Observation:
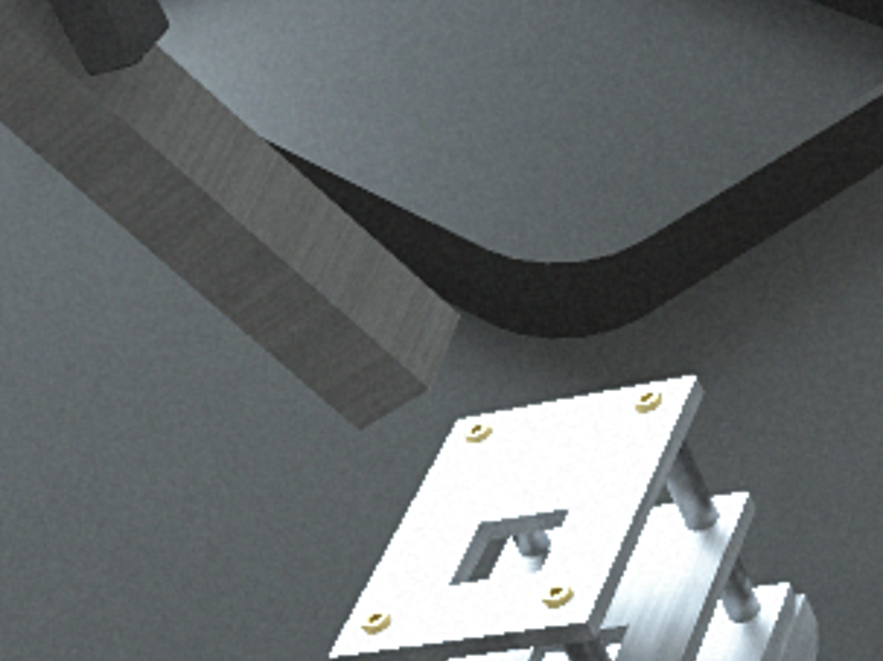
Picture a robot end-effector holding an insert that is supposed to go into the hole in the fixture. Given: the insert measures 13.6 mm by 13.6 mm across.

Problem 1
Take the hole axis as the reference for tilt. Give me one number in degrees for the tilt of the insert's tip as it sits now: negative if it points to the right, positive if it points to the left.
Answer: -21°

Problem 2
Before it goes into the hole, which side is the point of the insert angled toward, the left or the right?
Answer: It's angled toward the right.

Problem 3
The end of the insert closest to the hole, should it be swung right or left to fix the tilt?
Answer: It should be swung left.

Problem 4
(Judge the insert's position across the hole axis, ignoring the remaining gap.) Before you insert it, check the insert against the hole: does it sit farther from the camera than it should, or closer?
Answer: Closer

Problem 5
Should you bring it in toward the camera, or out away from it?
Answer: Out away from it

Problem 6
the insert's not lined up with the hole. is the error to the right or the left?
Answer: to the left

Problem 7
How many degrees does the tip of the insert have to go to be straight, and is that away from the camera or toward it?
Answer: 5°, away from the camera
